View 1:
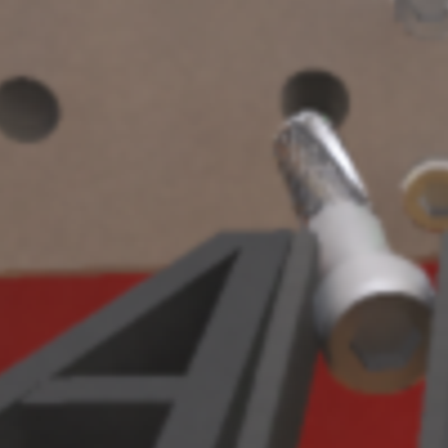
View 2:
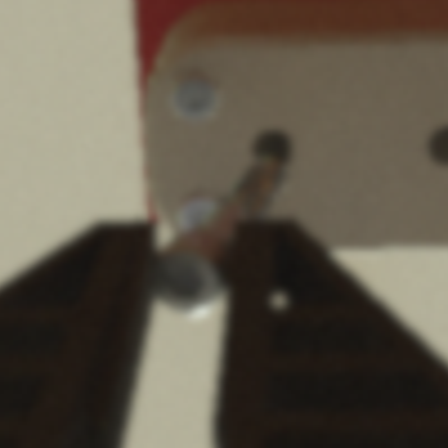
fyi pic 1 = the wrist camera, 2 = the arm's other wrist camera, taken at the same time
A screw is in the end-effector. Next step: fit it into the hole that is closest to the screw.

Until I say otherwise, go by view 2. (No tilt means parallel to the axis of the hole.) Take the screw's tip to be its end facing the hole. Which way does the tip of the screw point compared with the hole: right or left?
Right
